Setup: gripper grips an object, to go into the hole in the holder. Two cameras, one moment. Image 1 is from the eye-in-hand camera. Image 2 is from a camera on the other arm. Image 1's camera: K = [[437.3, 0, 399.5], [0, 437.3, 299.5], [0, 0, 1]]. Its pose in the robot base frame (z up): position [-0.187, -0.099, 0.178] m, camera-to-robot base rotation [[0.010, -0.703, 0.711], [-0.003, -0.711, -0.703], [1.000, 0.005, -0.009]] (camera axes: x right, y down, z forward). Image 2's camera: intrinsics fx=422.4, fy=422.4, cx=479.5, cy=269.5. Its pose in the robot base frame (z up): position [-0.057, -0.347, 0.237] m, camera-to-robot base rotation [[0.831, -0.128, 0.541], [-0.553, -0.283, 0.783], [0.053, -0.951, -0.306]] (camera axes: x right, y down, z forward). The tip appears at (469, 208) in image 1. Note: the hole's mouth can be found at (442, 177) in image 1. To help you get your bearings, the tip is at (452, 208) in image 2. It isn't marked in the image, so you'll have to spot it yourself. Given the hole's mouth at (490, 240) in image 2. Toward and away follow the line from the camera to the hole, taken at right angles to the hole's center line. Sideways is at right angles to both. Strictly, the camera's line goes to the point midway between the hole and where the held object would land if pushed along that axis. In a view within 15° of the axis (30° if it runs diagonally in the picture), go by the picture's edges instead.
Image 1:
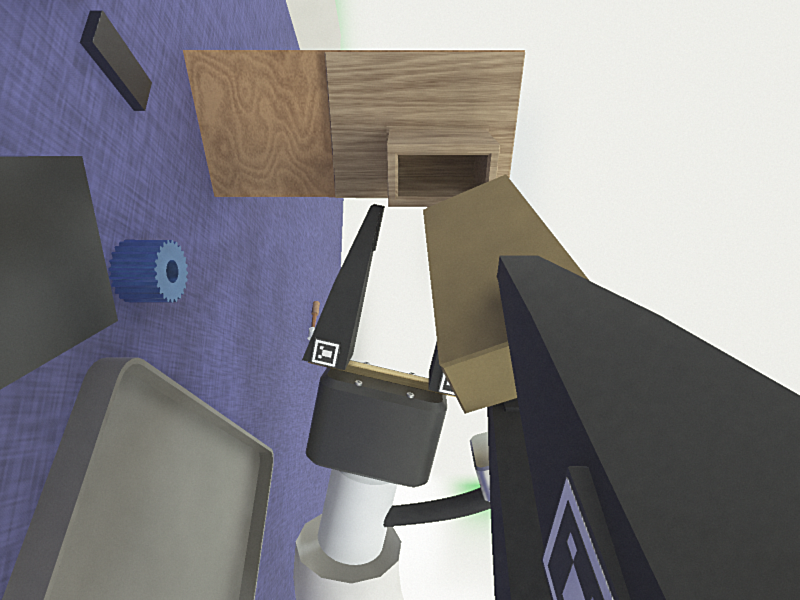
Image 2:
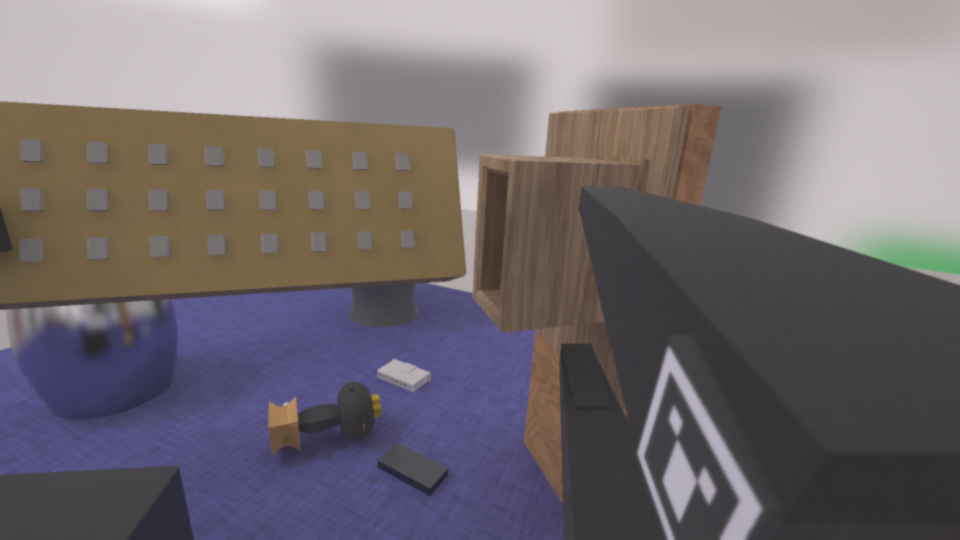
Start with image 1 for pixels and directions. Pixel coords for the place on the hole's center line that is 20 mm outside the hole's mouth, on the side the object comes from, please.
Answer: (444, 187)

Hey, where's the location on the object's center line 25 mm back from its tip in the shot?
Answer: (476, 225)

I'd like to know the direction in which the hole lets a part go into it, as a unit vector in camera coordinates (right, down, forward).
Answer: [0.01, -0.50, 0.86]

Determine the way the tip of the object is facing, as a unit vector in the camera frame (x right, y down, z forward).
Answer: [0.01, -0.50, 0.86]

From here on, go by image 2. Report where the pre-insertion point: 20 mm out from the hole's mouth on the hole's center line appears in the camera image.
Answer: (438, 241)

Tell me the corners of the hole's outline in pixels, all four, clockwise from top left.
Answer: (483, 170), (506, 177), (496, 312), (476, 290)

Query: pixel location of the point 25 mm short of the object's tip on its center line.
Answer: (374, 209)

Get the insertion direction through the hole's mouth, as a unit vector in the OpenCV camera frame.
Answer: [0.94, -0.05, 0.33]

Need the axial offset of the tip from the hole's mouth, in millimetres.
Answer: 18.3

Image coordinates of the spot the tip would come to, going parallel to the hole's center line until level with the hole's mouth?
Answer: (504, 208)

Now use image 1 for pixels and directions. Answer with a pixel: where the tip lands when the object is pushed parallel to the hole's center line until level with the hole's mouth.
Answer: (465, 198)

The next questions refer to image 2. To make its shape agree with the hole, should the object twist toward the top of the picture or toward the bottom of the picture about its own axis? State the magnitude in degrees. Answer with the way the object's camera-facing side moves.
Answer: 24 degrees down

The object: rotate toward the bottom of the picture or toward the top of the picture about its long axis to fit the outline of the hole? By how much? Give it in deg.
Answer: 24 degrees down

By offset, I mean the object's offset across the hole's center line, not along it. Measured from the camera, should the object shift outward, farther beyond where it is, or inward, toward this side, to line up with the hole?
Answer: Outward

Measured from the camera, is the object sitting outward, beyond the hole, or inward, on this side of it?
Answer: Inward

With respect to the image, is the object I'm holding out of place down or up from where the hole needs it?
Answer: up

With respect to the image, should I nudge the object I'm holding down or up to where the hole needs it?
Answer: down

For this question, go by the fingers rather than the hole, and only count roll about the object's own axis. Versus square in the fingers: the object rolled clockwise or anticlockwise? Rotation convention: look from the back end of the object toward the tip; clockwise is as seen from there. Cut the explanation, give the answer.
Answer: anticlockwise

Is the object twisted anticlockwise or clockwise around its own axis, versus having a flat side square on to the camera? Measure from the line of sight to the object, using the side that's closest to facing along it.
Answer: anticlockwise

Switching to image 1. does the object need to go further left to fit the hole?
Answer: yes

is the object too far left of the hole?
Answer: no
